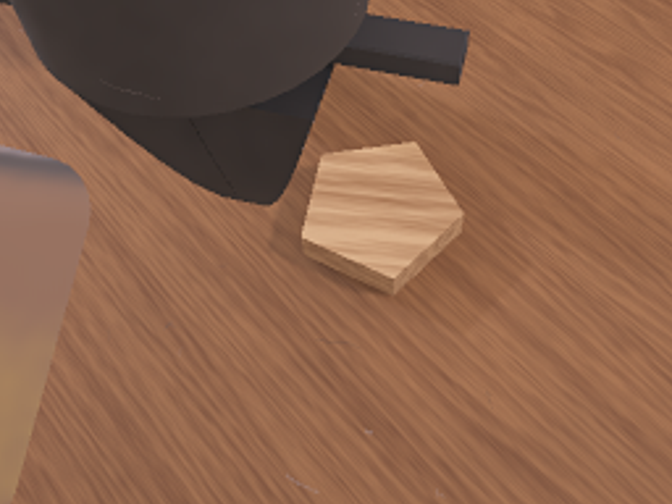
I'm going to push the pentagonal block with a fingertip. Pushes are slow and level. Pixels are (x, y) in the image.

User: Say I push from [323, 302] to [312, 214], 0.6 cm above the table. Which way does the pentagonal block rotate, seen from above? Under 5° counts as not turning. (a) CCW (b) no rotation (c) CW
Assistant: c
